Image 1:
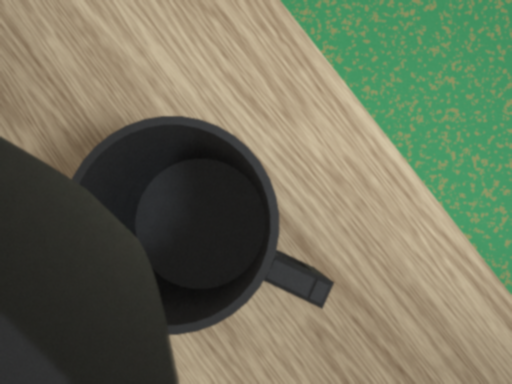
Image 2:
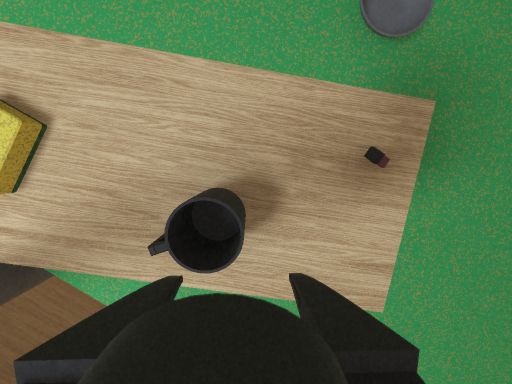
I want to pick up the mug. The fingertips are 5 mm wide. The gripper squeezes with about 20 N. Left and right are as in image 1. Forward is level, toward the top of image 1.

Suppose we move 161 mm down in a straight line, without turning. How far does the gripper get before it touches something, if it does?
About 155 mm
